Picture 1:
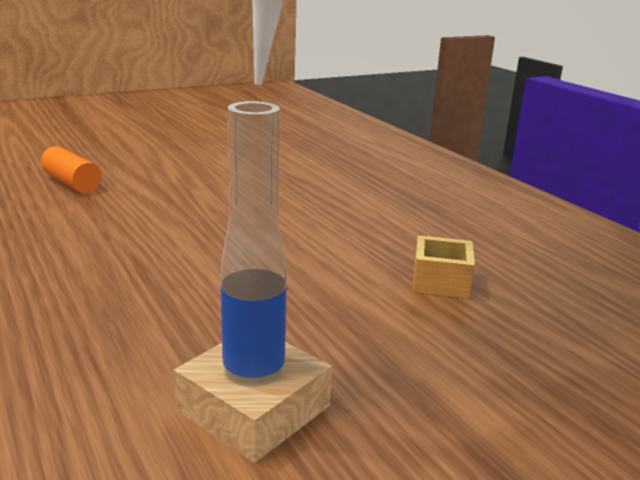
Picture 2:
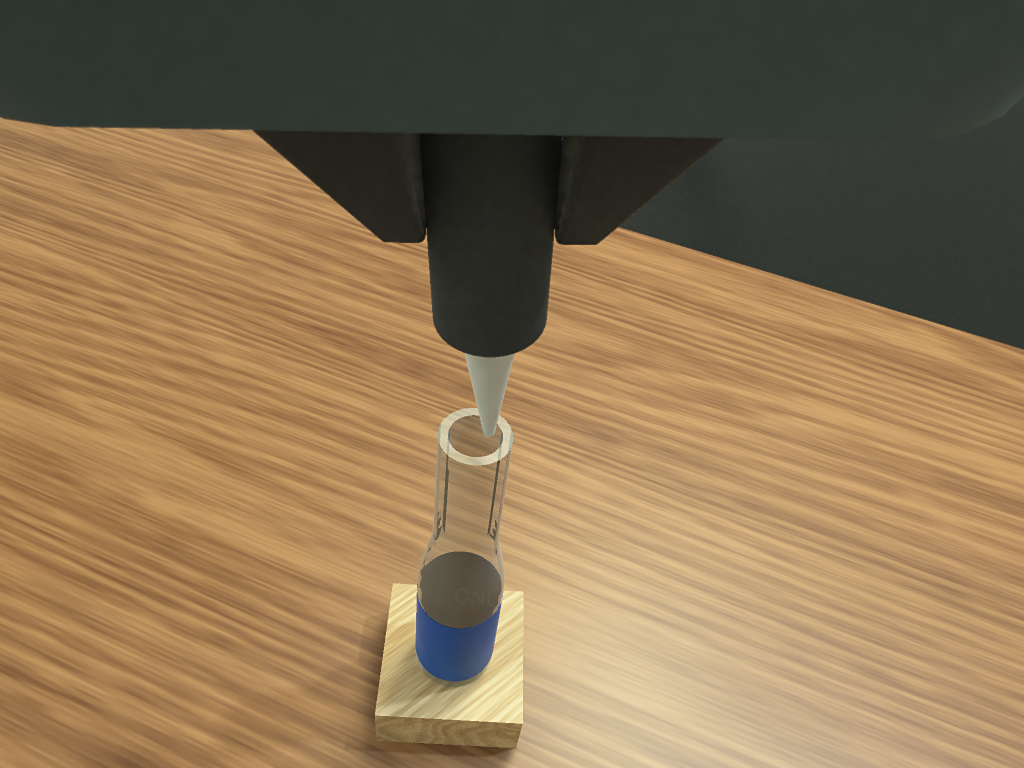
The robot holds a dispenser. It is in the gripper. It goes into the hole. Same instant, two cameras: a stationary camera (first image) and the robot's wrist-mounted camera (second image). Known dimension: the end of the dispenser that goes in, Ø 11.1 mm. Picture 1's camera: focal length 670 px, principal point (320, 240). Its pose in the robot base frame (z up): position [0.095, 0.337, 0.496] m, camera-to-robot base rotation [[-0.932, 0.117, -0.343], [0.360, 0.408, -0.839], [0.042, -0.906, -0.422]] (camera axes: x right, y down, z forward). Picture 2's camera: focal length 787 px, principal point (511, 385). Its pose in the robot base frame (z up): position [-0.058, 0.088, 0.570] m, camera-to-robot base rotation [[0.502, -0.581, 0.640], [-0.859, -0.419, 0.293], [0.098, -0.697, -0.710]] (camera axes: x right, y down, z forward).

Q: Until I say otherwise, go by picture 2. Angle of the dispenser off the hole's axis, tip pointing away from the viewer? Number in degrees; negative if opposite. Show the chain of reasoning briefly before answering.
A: If it were straight, the dispenser would be seen about 41° from end-on
It's seen about 36° from end-on
Its top leans 41 - 36 = 5° toward the viewer, so its tip points away from the viewer
=> 5
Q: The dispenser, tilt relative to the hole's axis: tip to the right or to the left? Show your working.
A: Tip at (489, 433)
50 mm back along its center line: (490, 237)
If it were straight, that would be at (514, 222)
The difference has a component of 21.7 px to the left
At about 6.52 px/mm, that's 21.7 / 6.52 = 3.3 mm
Its top leans asin(3.3 / 50) = 4° that way, so its tip points to the right
=> right
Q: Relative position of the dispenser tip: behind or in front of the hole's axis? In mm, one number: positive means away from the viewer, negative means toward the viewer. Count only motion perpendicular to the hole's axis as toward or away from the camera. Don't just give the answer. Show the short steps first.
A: Picture 2: tip at (489, 433), hole at (475, 435)
Picture 1: tip at (258, 83), hole at (253, 107)
Let g be the gap along the axis, d the offset away from picture 2's camera, and s the offset to the right in picture 2
s ≈ 2.7 mm
In picture 2 it looks 0.8 mm out along the axis: 0.65 g + 0.76 d - 0.01 s = 0.8
In picture 1 it looks 7.3 mm out along the axis: 0.97 g - 0.16 d + 0.18 s = 7.3
Solving: g = 6.3 mm, d = -4.3 mm
=> -4.3
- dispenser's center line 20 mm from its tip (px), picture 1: (265, 17)
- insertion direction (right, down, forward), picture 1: [-0.04, 0.91, 0.42]
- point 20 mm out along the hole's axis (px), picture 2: (482, 367)
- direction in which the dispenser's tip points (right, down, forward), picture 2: [-0.03, 0.64, 0.77]
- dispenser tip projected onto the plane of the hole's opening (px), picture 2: (486, 453)
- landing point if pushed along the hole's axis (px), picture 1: (258, 103)
